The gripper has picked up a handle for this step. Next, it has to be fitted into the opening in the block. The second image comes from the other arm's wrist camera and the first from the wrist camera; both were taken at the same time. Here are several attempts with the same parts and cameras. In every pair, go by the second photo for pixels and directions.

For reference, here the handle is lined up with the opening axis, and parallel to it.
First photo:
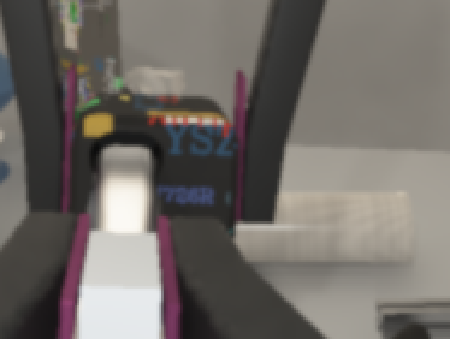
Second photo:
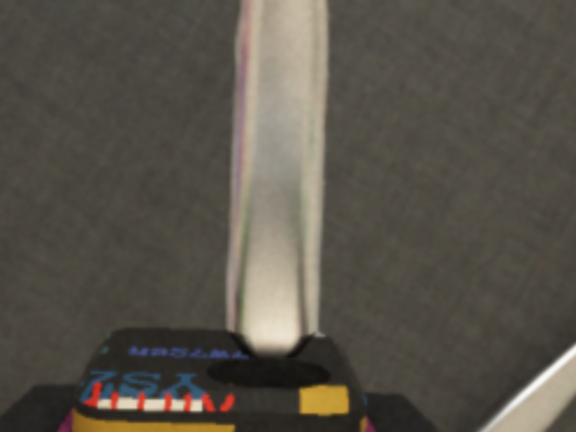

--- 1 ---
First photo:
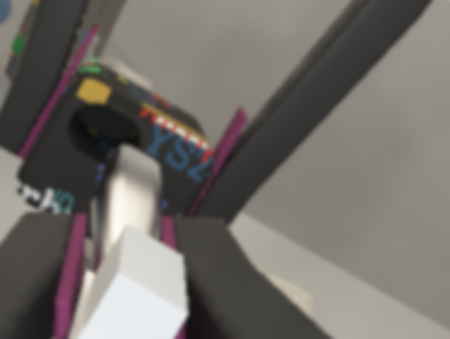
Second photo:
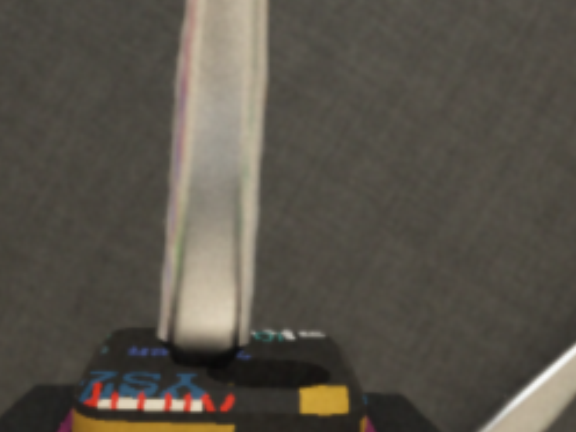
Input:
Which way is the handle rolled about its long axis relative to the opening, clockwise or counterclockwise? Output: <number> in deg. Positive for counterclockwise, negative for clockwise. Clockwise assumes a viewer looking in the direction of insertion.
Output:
-1
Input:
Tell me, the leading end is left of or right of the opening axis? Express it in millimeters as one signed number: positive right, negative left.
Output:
-10.2
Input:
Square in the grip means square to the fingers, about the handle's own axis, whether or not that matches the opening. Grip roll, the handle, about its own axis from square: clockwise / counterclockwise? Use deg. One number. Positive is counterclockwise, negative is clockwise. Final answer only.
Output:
-28
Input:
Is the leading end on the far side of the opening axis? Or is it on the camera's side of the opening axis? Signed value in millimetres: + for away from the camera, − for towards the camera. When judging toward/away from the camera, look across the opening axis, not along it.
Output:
2.8
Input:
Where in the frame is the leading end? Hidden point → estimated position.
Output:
(201, 362)
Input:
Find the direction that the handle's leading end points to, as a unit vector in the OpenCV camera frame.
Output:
[-0.07, 1.00, 0.07]

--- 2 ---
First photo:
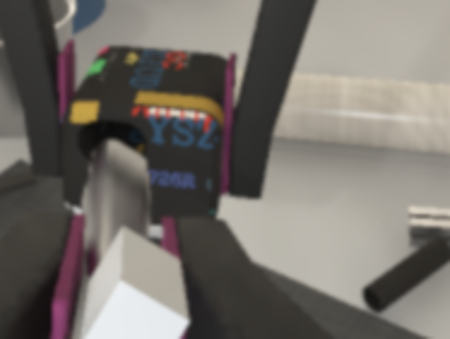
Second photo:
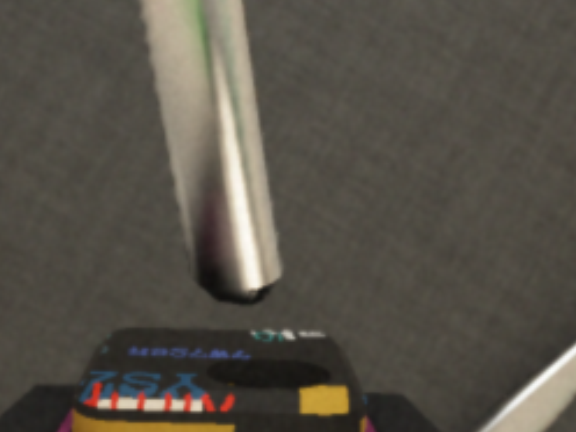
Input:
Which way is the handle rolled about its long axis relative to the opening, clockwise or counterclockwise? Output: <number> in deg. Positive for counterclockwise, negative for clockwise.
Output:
-29
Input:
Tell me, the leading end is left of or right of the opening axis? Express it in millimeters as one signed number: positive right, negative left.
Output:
-4.7
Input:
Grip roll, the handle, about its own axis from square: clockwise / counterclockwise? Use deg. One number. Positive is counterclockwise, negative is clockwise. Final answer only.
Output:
-29
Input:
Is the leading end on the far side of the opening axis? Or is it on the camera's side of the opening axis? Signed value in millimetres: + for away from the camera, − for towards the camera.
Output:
-2.8
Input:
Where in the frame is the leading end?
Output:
(239, 293)
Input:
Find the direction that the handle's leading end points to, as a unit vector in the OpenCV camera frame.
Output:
[0.13, 0.92, 0.37]

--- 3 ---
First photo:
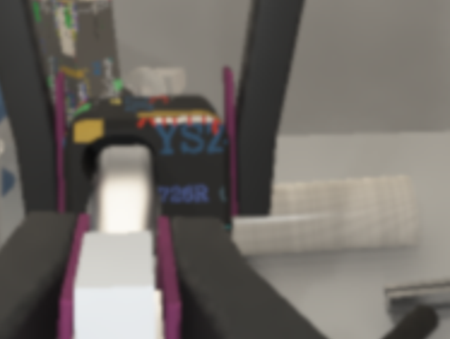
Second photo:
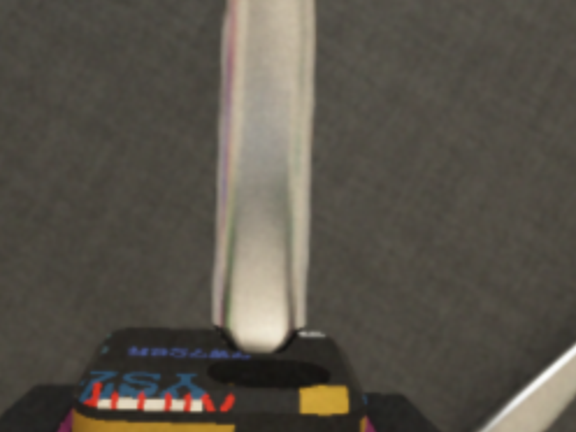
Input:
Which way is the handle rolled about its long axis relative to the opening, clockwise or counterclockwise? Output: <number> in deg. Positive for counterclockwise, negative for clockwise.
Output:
0
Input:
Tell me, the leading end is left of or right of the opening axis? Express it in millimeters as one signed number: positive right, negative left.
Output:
-1.9
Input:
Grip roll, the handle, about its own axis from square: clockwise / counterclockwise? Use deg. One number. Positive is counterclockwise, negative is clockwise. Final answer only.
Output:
4
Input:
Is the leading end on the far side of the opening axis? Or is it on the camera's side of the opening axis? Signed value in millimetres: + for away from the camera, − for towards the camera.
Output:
-1.1
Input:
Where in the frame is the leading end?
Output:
(257, 347)
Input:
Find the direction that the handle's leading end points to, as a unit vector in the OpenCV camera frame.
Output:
[-0.04, 1.00, 0.07]
